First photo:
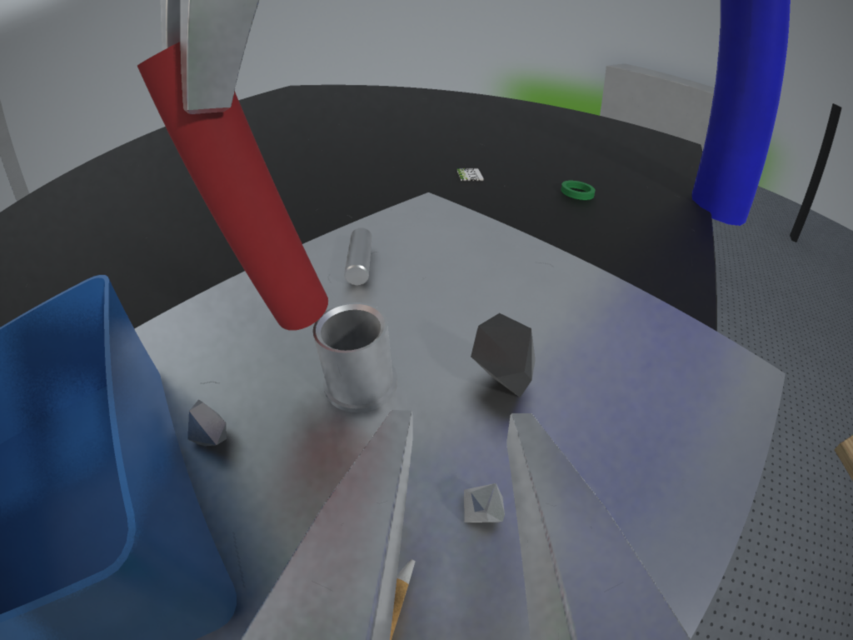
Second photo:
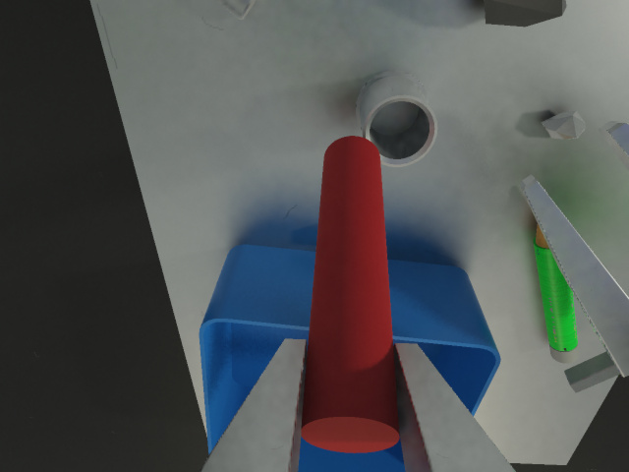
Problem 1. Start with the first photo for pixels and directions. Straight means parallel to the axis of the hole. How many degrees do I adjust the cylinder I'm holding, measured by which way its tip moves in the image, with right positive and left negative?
-12°
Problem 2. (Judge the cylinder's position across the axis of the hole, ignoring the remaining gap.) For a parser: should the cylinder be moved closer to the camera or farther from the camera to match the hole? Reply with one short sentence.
It should be moved closer to the camera.
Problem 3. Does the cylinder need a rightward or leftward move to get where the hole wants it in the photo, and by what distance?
Rightward, 19.8 mm
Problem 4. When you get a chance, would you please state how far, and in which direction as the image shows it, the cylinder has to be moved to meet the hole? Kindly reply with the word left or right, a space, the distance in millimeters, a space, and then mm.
right 19.8 mm
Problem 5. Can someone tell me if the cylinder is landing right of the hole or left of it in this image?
It's landing left of it.
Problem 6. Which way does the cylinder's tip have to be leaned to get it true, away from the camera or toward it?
Toward
